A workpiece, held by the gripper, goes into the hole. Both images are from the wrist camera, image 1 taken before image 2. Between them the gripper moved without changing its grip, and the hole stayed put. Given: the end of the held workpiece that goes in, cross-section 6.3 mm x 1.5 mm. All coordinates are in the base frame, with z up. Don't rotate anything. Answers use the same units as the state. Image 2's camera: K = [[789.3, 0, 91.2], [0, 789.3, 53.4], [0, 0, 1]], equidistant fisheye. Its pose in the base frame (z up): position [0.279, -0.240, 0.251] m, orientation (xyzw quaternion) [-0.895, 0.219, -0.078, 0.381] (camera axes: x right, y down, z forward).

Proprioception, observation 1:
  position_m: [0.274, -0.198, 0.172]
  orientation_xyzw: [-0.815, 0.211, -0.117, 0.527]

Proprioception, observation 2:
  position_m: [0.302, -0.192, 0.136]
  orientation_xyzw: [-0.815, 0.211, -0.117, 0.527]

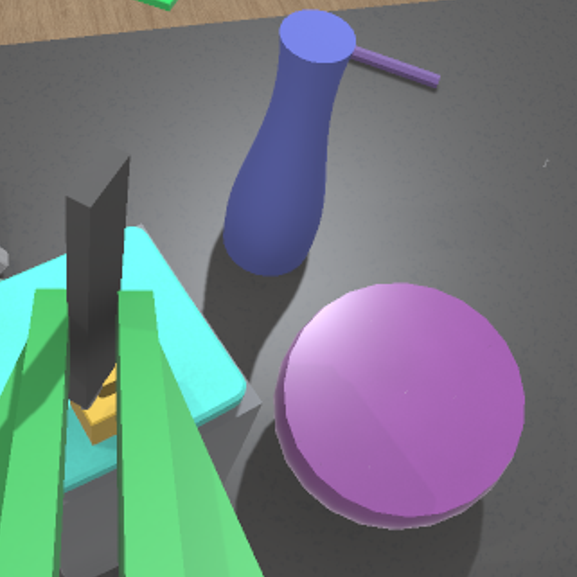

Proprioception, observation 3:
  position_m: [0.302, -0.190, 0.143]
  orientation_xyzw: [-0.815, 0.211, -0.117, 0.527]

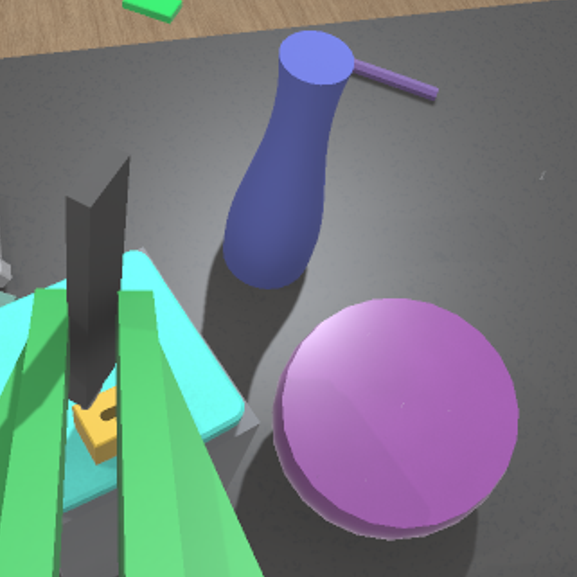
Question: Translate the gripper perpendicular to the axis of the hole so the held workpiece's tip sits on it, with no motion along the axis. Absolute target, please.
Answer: [0.307, -0.190, 0.143]

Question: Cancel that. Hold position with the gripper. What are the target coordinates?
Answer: [0.302, -0.190, 0.143]
